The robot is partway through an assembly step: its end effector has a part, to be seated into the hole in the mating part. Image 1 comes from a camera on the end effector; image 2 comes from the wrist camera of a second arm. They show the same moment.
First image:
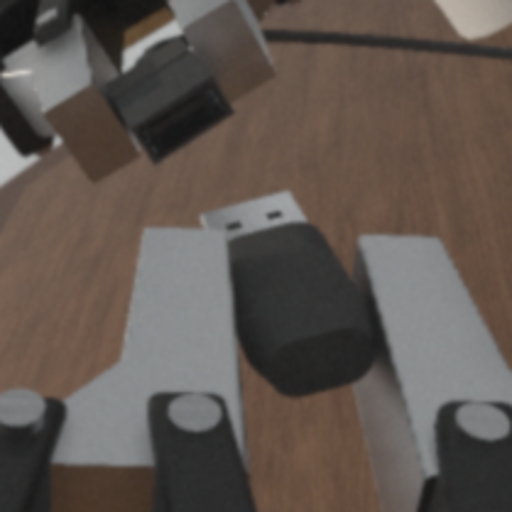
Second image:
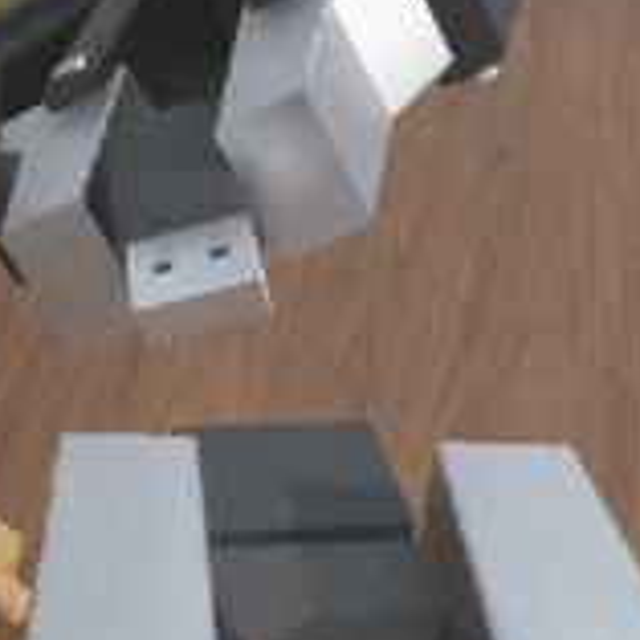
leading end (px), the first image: (247, 216)
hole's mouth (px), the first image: (183, 121)
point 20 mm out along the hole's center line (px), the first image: (217, 169)
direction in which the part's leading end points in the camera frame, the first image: [-0.15, -0.43, 0.89]
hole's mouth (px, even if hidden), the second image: (267, 464)
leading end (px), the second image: (202, 312)
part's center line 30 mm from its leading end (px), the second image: (175, 161)
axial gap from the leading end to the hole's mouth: 29.1 mm
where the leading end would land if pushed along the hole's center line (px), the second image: (265, 502)
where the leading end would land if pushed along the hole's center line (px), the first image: (193, 139)

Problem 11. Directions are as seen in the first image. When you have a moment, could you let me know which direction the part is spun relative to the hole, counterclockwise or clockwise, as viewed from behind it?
Clockwise

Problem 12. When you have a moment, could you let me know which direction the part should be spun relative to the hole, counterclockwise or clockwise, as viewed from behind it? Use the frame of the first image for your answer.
Counterclockwise

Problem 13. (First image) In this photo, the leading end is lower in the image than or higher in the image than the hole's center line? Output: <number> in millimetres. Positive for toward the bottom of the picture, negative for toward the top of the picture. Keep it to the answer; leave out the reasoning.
+3.1

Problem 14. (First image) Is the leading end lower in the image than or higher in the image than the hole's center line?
lower

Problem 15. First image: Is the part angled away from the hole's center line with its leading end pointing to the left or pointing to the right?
right

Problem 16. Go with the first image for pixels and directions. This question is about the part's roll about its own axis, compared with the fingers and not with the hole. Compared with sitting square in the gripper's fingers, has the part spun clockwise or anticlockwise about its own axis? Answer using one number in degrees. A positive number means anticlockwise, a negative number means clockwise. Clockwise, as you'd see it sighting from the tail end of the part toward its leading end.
+15

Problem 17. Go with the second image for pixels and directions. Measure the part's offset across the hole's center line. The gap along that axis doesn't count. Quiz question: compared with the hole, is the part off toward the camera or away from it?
Away from it

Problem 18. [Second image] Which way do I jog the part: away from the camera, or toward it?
toward
